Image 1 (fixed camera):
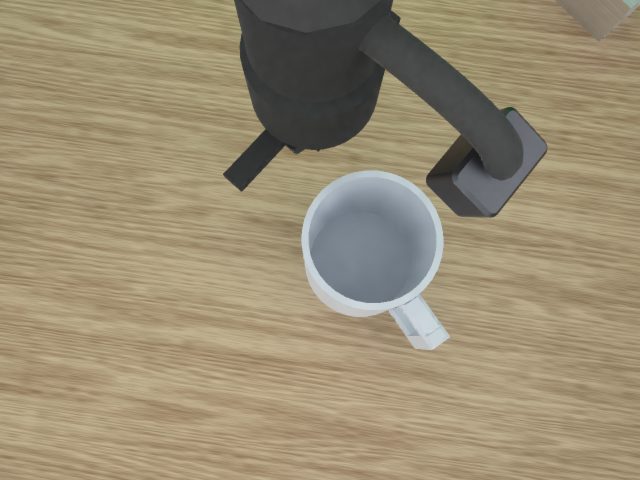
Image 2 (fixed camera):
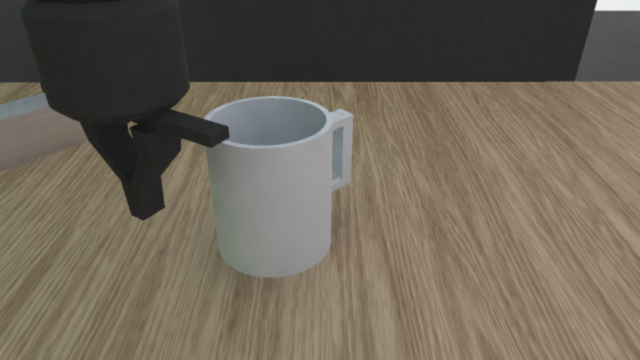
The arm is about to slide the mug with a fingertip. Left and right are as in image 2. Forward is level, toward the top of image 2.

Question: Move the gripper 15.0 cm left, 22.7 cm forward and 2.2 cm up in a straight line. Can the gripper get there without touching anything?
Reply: Yes.
